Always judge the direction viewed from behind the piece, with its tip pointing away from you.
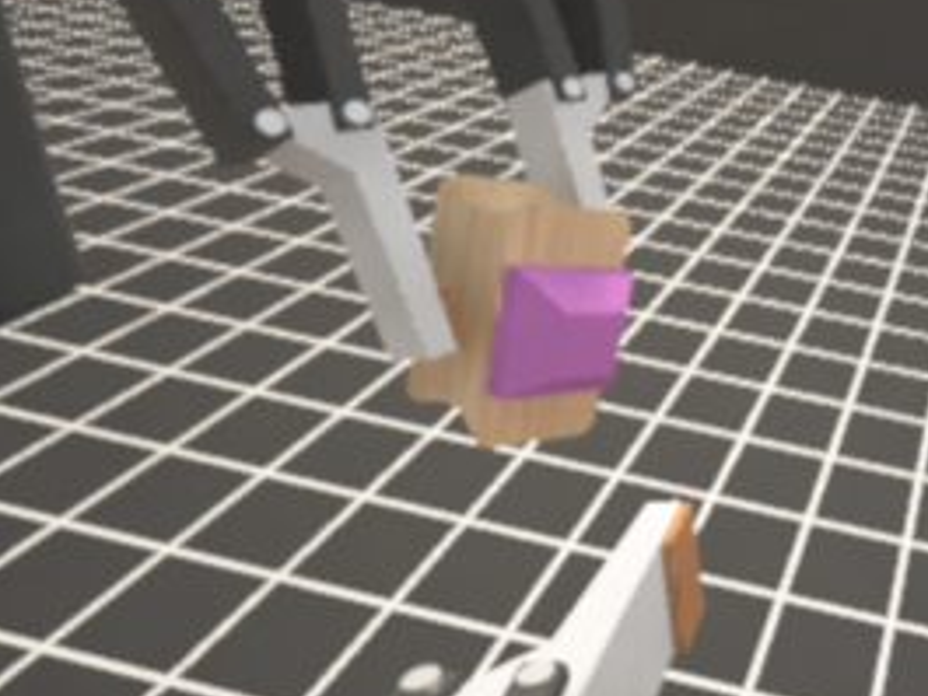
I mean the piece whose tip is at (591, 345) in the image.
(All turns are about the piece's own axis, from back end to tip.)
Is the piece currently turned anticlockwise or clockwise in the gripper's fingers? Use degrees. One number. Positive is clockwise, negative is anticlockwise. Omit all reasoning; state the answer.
-17.2
